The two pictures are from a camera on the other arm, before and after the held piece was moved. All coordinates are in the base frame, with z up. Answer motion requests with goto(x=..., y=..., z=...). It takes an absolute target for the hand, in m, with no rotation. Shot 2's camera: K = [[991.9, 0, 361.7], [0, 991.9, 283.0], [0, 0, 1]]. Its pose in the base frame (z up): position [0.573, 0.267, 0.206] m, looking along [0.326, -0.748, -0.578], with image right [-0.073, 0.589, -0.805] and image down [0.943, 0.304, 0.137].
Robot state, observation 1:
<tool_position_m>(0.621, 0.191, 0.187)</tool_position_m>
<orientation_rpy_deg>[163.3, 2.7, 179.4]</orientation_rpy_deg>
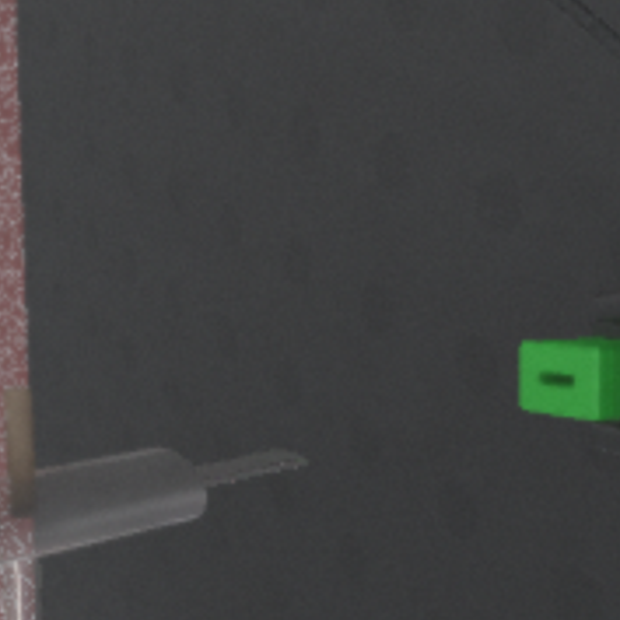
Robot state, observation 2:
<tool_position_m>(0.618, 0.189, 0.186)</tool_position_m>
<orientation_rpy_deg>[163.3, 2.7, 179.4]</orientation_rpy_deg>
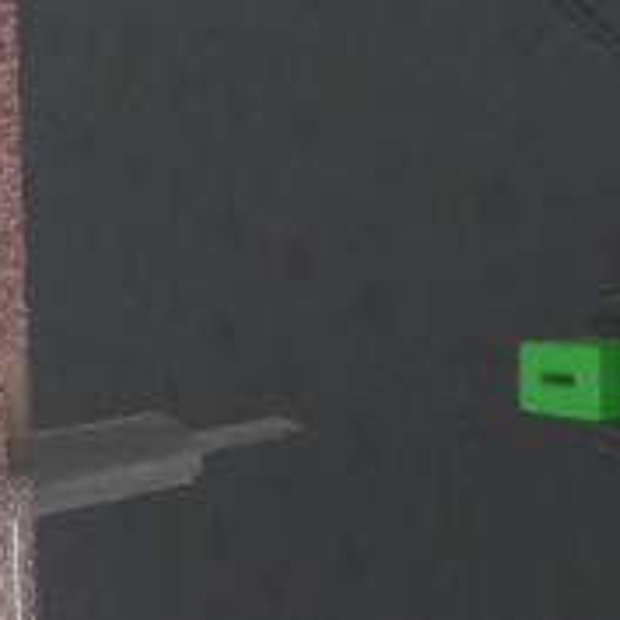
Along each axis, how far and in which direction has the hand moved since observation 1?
(-0.003, -0.002, -0.001)
